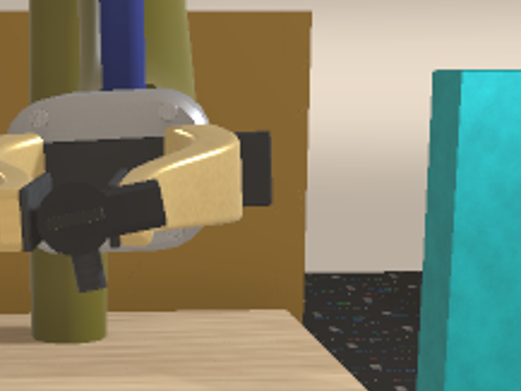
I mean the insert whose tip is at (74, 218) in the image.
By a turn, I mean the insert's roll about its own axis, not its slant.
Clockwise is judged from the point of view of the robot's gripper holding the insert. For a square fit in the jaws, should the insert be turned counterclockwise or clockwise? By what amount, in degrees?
Counterclockwise, 8.9°
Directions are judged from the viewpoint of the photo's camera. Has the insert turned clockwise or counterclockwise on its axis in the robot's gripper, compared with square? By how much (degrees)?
Counterclockwise, 8.9°
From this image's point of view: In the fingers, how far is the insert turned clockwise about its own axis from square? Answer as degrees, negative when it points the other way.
-8.9
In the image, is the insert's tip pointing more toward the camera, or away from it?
Toward
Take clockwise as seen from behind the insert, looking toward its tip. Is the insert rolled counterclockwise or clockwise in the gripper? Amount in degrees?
Clockwise, 8.9°
